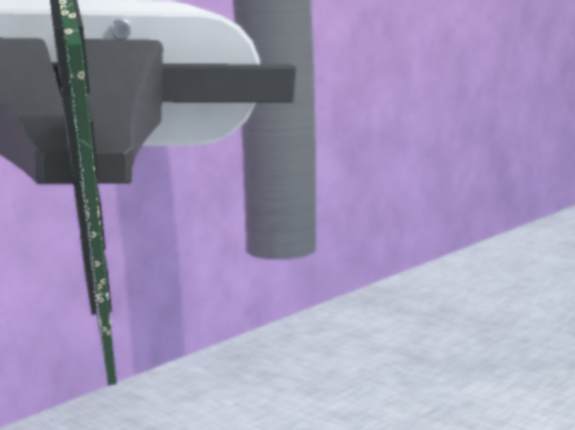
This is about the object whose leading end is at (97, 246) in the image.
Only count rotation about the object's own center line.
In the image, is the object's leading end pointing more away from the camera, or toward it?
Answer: toward

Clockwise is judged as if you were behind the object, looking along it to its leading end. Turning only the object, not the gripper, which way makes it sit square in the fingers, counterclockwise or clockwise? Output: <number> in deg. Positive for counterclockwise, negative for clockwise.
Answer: 7
